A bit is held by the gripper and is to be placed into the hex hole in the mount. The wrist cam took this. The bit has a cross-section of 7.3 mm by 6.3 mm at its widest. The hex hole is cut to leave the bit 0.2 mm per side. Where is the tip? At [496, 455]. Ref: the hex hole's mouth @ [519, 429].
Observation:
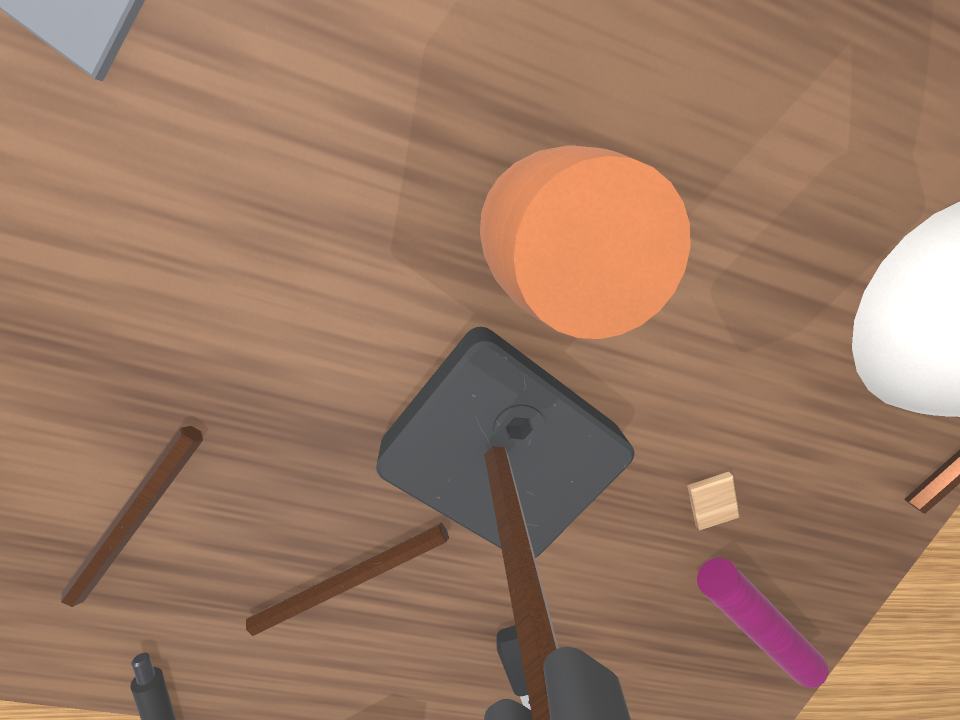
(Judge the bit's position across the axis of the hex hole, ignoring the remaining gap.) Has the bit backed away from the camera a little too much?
Yes
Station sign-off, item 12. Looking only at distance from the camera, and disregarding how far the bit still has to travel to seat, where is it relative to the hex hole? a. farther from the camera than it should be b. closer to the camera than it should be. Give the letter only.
a
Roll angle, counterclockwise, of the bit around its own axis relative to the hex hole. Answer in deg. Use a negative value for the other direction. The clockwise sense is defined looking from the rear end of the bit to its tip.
-2
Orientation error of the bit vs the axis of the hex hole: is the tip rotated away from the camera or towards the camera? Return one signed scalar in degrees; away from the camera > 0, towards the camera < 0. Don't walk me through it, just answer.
-2
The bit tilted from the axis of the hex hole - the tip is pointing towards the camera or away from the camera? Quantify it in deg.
Towards, 2 degrees
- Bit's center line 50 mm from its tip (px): [528, 598]
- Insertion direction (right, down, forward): [-0.08, -0.36, 0.93]
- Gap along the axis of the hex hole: 1.2 mm
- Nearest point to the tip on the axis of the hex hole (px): [520, 431]
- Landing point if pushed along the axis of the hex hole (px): [495, 452]
